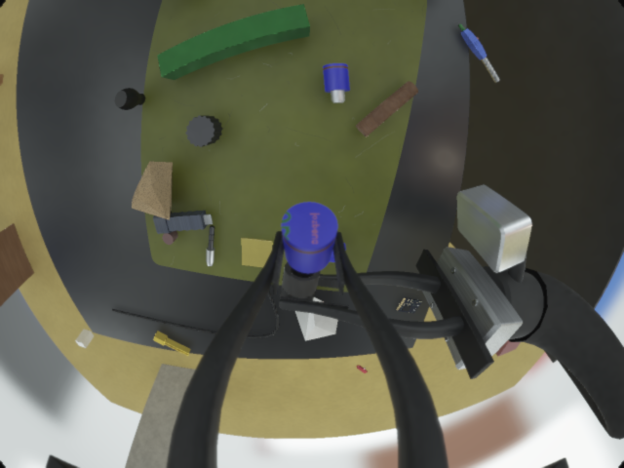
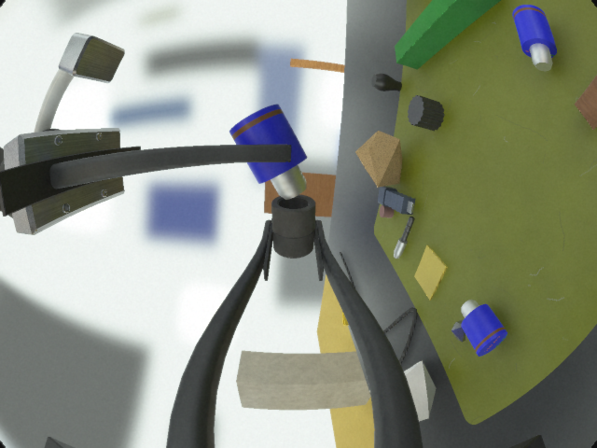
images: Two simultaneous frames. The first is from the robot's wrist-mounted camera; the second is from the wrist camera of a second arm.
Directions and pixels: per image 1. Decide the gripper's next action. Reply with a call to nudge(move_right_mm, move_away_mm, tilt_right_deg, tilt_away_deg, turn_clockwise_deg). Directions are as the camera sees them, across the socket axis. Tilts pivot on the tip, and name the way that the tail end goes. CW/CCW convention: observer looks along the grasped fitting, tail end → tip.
nudge(-1.9, -1.1, 4, 29, 0)
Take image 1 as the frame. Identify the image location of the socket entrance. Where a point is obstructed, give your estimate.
[302, 268]
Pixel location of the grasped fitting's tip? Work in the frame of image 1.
[307, 261]
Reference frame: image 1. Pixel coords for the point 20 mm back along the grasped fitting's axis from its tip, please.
[308, 243]
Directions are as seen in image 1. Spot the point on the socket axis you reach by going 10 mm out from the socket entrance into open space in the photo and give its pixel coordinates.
[305, 254]
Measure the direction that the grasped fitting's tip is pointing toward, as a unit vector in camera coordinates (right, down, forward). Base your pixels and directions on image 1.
[-0.04, 0.52, 0.85]
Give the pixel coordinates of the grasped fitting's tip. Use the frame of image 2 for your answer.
[295, 193]
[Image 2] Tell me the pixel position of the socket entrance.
[293, 201]
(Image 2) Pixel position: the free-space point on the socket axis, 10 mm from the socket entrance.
[293, 180]
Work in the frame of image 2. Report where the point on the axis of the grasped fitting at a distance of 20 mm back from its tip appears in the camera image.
[272, 151]
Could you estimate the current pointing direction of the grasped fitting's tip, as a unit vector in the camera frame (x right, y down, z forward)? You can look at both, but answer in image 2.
[0.46, 0.82, 0.32]
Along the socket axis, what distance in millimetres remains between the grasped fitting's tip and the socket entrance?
4.8 mm
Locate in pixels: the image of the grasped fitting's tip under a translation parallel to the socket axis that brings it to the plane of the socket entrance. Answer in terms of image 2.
[295, 203]
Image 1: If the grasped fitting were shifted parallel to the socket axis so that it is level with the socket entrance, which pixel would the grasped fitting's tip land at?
[306, 268]
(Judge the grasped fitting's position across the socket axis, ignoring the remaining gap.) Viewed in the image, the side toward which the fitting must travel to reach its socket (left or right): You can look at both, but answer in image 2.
Left
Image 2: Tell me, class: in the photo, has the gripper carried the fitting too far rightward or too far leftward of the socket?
It has carried it too far rightward.
